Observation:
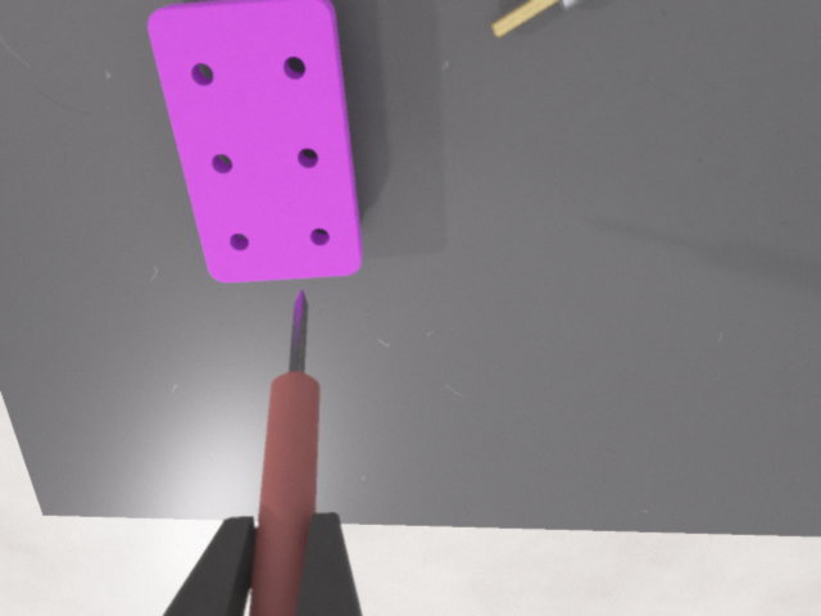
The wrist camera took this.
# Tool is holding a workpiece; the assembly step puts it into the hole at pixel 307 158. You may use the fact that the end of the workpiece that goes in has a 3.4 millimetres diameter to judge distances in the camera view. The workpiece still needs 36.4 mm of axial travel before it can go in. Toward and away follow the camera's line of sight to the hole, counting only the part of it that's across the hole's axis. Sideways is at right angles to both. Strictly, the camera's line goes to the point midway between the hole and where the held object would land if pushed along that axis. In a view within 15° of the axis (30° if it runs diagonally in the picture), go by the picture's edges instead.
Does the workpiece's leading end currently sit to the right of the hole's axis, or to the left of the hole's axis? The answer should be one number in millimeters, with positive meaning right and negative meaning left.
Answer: 8.4

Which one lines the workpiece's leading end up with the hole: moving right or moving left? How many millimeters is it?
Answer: left, 8.4 mm

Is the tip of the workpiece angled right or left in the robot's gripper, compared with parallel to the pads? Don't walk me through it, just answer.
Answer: left

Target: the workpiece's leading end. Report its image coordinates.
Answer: [302, 289]

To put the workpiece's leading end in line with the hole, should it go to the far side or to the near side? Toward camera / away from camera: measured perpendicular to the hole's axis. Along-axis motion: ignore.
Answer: near side

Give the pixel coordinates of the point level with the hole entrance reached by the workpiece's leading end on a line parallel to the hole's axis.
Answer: [319, 225]

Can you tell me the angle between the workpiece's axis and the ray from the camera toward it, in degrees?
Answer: 45 degrees

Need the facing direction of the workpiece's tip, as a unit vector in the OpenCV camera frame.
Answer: [-0.06, -0.73, 0.69]

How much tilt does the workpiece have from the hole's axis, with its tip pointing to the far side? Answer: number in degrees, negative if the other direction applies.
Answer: -13

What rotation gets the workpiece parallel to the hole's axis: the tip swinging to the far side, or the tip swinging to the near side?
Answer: far side

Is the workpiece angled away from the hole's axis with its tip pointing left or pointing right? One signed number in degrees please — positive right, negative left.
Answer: -9
